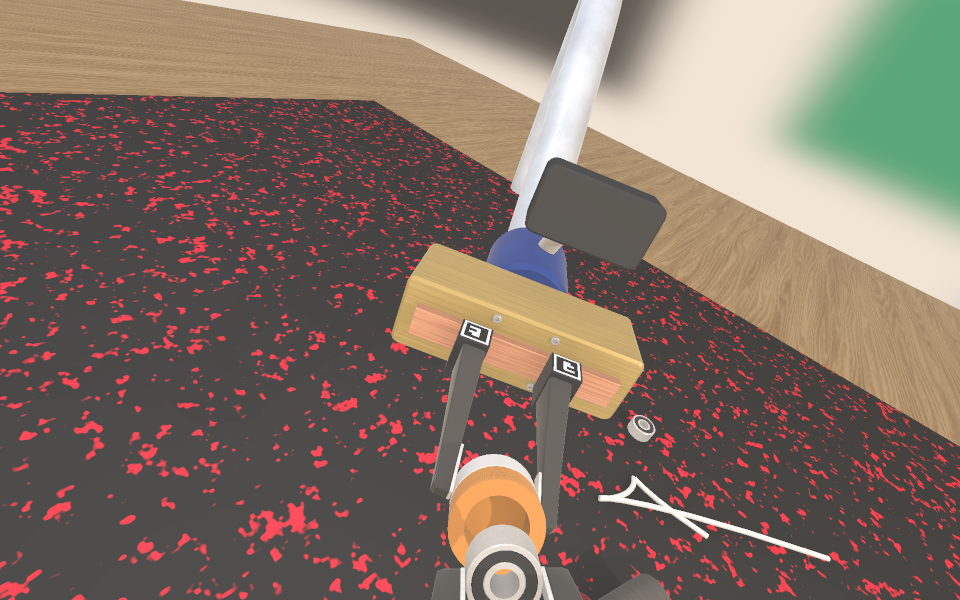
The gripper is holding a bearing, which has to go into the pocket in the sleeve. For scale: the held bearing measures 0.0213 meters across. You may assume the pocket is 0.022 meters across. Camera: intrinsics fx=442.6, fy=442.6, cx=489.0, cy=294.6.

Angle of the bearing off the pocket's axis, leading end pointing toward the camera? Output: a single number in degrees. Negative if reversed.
0

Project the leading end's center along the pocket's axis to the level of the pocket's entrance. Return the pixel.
(497, 528)

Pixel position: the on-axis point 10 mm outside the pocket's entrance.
(499, 545)

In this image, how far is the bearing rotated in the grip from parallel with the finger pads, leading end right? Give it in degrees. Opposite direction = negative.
0

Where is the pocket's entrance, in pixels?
(497, 528)

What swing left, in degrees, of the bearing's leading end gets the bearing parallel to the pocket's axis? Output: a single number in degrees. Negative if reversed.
0

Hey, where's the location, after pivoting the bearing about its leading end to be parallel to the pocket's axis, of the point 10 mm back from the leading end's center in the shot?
(504, 583)

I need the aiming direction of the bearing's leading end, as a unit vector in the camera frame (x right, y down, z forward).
[-0.05, 0.00, 1.00]

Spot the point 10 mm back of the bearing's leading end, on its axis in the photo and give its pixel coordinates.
(504, 583)

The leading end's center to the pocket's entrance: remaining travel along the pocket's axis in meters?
0.018 m

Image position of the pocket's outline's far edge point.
(501, 561)

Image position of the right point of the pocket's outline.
(529, 523)

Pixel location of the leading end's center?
(501, 560)

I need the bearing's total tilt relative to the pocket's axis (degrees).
0°
